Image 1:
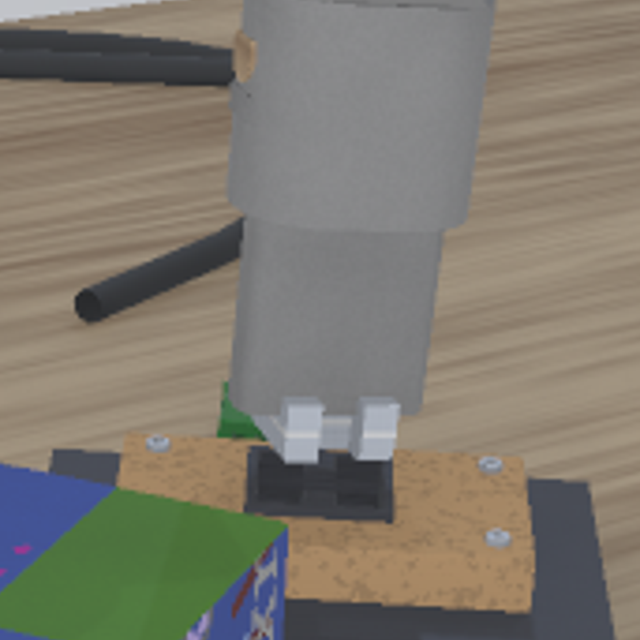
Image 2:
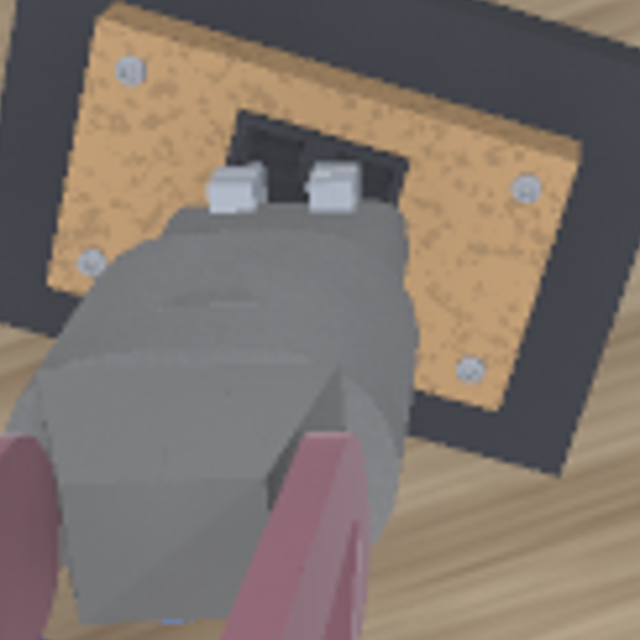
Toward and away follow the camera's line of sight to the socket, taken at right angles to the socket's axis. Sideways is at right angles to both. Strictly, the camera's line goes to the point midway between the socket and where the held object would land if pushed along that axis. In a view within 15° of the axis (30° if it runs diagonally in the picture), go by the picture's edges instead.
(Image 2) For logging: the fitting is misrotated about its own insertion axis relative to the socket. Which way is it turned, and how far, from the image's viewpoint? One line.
counterclockwise 18 degrees

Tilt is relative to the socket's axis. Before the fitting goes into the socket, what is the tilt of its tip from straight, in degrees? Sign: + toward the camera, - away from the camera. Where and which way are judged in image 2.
-3°

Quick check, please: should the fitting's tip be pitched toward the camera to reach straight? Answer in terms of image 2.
Yes

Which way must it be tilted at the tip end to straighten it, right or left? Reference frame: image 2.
right

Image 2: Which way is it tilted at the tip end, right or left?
left

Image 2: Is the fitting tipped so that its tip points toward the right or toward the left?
Its tip points toward the left.
